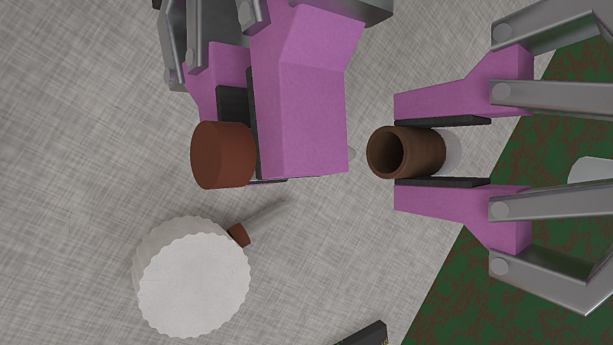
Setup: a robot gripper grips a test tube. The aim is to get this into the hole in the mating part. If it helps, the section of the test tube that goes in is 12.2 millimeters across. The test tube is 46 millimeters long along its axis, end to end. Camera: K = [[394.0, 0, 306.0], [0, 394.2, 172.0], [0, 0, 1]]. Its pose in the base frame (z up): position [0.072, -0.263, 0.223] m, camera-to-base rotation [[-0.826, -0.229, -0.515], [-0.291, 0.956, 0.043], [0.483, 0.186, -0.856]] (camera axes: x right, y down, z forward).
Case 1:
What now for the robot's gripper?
It's lined up and straight, so push it straight in.
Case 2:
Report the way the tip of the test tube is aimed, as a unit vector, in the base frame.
[-0.95, -0.23, -0.20]
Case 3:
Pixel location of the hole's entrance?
(385, 152)
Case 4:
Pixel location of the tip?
(352, 153)
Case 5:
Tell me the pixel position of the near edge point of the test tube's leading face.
(356, 153)
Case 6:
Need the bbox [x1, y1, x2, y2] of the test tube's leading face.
[348, 148, 356, 159]
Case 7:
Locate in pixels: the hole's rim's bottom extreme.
(385, 173)
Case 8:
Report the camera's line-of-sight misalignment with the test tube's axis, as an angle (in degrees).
42
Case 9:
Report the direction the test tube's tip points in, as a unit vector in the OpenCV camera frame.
[0.76, -0.04, 0.65]
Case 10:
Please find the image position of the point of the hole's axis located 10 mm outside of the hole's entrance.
(364, 152)
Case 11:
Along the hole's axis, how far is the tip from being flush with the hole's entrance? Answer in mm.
15.3 mm
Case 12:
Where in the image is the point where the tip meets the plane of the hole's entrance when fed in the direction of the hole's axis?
(385, 153)
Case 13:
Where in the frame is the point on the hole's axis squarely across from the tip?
(352, 153)
